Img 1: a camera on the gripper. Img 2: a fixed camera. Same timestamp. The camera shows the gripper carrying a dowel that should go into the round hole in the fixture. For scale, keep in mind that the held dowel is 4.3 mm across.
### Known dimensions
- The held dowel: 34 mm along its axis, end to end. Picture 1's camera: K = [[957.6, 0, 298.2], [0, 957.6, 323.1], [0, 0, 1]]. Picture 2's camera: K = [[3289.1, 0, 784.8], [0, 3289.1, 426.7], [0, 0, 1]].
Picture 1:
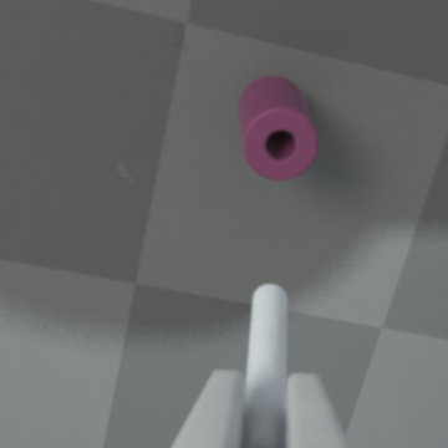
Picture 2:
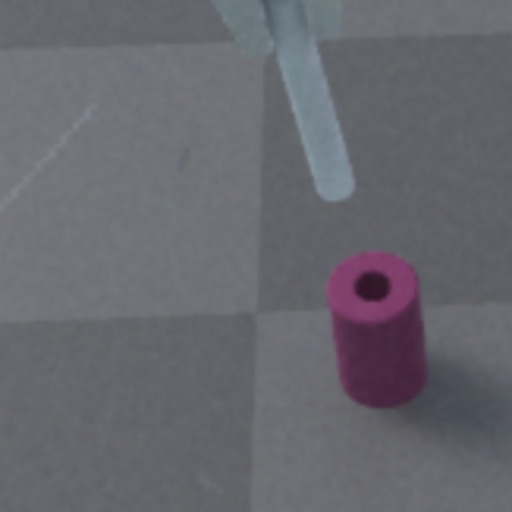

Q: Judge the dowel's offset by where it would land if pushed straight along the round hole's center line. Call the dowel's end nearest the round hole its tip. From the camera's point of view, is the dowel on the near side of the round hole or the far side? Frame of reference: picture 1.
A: The far side.
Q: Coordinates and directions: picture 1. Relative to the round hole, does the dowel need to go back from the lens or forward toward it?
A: Forward toward the lens, 8.3 mm.
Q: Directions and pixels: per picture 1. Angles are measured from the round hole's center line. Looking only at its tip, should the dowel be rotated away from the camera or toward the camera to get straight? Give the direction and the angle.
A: Toward the camera, 2°
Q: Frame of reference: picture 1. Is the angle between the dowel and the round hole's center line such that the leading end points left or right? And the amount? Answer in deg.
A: right, 5°
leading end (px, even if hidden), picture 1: (270, 297)
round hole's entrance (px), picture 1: (281, 145)
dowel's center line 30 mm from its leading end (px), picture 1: (263, 435)
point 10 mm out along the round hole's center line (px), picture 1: (287, 169)
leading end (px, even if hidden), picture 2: (337, 189)
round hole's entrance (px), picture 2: (372, 285)
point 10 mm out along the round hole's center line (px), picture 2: (366, 234)
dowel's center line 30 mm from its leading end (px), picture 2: (285, 11)
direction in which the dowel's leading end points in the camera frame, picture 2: [0.07, 0.57, 0.82]
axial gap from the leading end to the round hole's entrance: 30.6 mm
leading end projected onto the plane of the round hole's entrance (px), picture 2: (358, 350)
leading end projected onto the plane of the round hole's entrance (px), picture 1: (255, 204)
